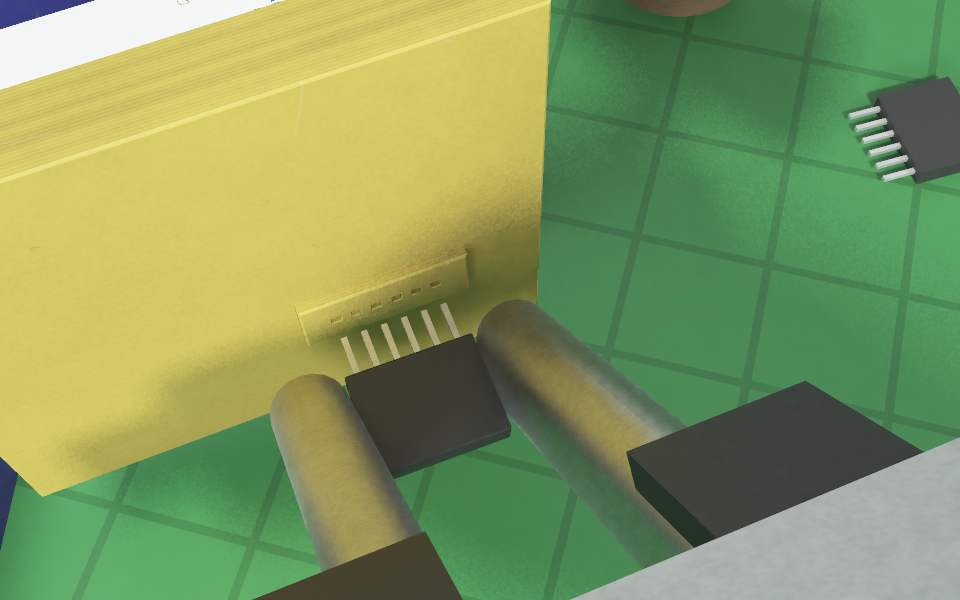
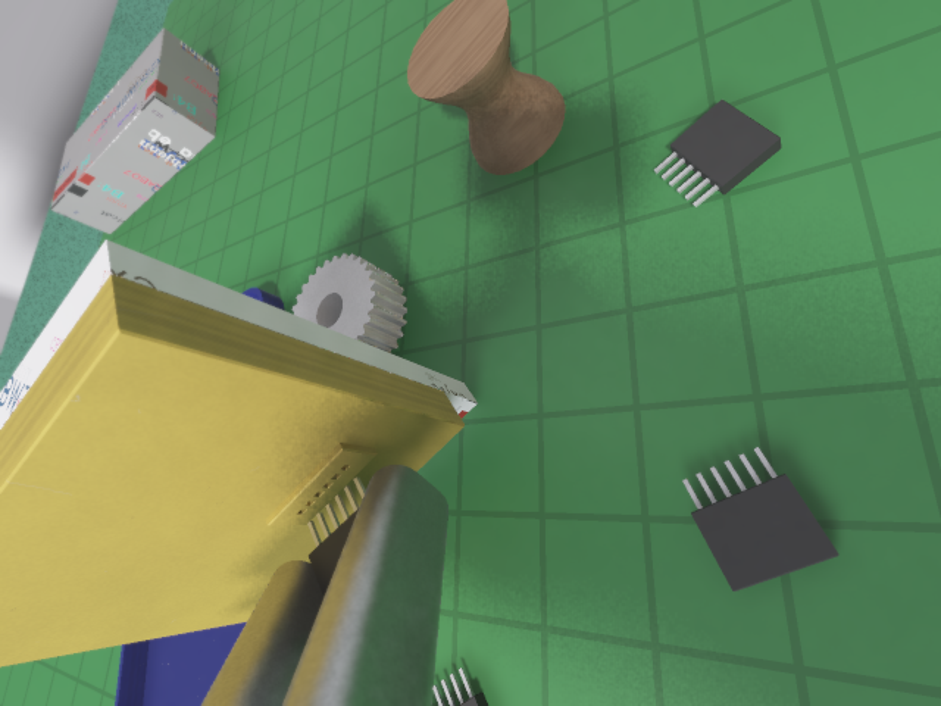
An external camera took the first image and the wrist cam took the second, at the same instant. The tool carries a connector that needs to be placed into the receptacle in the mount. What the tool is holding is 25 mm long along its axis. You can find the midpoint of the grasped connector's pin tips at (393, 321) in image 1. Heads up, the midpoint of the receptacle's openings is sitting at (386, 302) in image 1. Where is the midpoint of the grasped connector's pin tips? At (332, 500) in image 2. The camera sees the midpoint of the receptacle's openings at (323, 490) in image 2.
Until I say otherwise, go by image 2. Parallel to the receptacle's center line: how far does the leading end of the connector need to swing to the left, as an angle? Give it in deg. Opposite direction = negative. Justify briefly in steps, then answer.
Leading end at (332, 500)
10 mm back along its center line: (348, 536)
If it were straight, that would be at (347, 536)
The difference has a component of 1.3 px to the right
At about 4.57 px/mm, that's 1.3 / 4.57 = 0.3 mm
Its rear end leans asin(0.3 / 10) = 2° that way, so its leading end points to the left
Answer: -2

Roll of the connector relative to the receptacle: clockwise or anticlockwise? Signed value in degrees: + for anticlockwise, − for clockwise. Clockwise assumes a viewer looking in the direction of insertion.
-1

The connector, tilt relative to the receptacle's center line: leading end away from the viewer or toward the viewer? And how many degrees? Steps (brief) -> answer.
If it were straight, the connector would be seen about 63° from end-on
It's seen about 65° from end-on
Its rear end leans 65 - 63 = 2° away from the viewer, so its leading end points toward the viewer
Answer: toward, 2 deg

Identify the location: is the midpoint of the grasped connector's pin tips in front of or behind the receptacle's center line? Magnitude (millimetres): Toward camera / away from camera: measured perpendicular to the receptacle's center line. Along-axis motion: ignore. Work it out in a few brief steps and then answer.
Image 2: leading end at (332, 500), receptacle at (323, 490)
Image 1: leading end at (393, 321), receptacle at (386, 302)
Let g be the gap along the axis, d the offset away from image 2's camera, and s the offset to the right in image 2
s ≈ 1.2 mm
In image 2 it looks 3.2 mm out along the axis: 0.88 g + 0.48 d = 3.2
In image 1 it looks -0.2 mm across the axis (right is positive): -0.73 d + 0.68 s = -0.2
Solving: g = 2.9 mm, d = 1.4 mm
Answer: behind, 1.4 mm

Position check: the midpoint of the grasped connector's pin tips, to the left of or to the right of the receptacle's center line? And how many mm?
right, 1.2 mm

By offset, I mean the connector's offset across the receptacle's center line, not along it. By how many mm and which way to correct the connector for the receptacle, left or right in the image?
1.2 mm left
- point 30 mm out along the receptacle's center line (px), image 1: (452, 460)
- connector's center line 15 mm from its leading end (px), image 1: (425, 400)
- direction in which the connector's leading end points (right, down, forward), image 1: [-0.36, -0.84, 0.39]
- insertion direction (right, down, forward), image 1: [-0.37, -0.82, 0.44]
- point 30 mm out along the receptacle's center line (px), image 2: (368, 607)
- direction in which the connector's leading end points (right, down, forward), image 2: [-0.51, -0.69, 0.51]
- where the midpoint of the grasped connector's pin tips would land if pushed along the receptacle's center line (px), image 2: (329, 490)
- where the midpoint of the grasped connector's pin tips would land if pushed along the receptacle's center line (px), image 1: (387, 307)

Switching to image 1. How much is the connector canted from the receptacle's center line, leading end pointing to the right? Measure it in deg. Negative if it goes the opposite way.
1

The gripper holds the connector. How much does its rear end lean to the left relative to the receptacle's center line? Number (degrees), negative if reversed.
1
